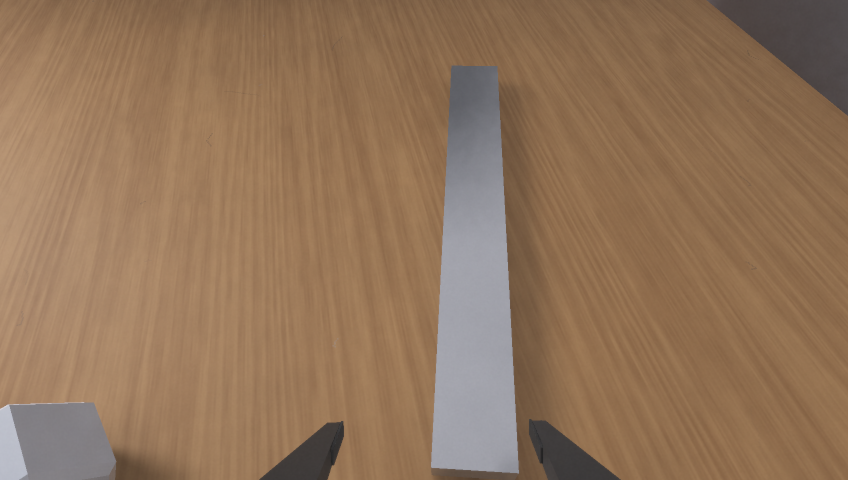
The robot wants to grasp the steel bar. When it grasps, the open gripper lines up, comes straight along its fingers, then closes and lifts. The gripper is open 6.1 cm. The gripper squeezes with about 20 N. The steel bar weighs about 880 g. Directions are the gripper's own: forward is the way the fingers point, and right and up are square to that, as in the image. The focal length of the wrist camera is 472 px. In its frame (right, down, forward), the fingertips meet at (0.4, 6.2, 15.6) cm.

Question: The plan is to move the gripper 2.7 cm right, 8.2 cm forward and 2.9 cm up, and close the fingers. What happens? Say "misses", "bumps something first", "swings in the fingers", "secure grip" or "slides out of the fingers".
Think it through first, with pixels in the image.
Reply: Open fingertips: (425, 285) and (549, 283)
Their height above the table: 0.6 cm
Way in: clear.
The fingers overlap it by 1.3 cm from their tips.
Width at the pads: 3.2 cm
Once gripped, the pads press on it head-on.
Weight: about 880 g
Center of mass: (473, 212)
That's more twist than the pads can resist.
Answer: swings in the fingers

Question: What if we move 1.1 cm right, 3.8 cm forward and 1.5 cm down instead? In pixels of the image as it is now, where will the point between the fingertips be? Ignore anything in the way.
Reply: (463, 412)
